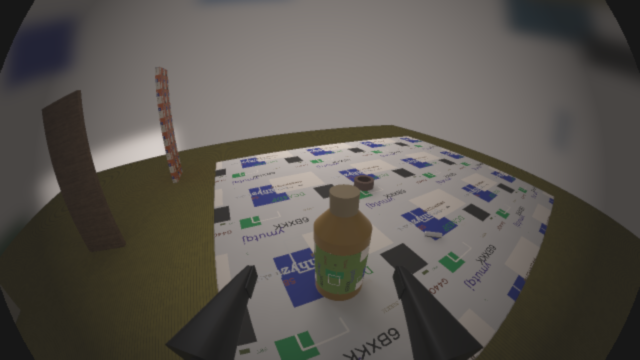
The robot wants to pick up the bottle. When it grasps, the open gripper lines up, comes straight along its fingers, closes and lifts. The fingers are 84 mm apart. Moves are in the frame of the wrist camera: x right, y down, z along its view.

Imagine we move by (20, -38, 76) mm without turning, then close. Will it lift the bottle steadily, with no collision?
Yes.

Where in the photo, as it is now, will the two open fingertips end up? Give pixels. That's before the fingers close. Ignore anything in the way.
(299, 199) and (388, 198)

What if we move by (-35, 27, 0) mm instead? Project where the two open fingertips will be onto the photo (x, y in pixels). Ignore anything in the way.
(213, 298) and (335, 310)

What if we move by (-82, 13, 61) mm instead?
(198, 248) and (278, 257)

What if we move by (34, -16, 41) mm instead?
(313, 231) and (416, 228)

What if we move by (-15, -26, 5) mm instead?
(232, 226) and (370, 229)

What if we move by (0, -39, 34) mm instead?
(267, 202) and (381, 202)

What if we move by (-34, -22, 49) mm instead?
(233, 219) and (333, 222)

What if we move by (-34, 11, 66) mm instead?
(243, 249) and (332, 253)

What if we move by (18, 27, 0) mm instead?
(287, 308) and (414, 302)
